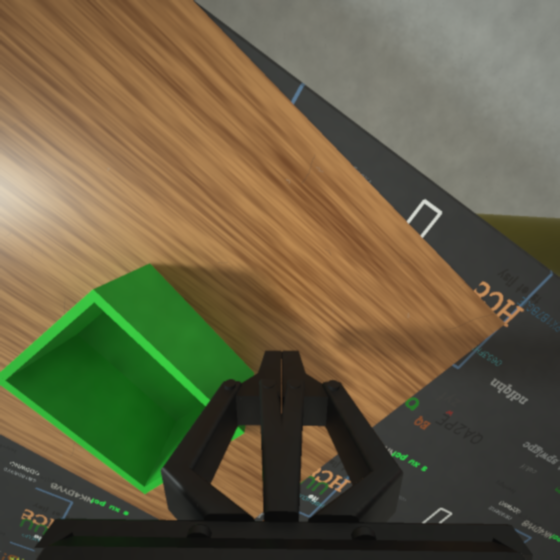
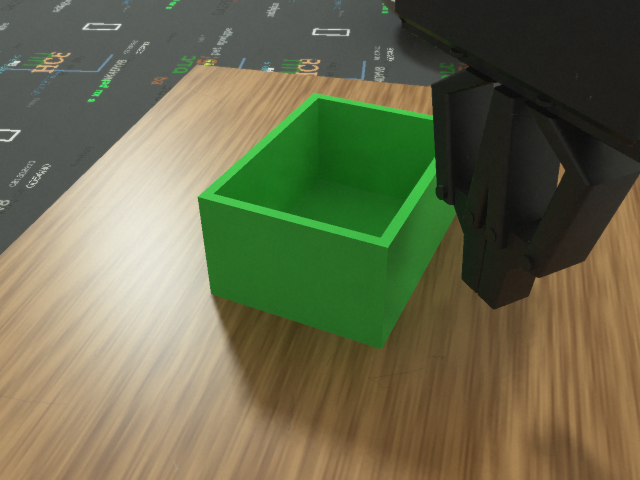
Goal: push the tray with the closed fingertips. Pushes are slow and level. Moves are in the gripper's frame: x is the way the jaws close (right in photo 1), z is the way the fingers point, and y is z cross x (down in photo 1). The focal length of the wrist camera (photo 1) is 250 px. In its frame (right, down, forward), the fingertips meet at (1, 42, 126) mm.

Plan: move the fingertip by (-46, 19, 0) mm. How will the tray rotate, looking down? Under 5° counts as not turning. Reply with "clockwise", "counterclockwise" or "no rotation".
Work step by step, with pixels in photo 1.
The push goes from (281, 362) to (195, 392).
In photo 1, it goes mostly left.
The center of mass is at (151, 370). Projected to the push's height, it's at (139, 385).
The push's line passes below the center of mass.
Pushing left, below the center of mass, turns it clockwise.
Answer: clockwise
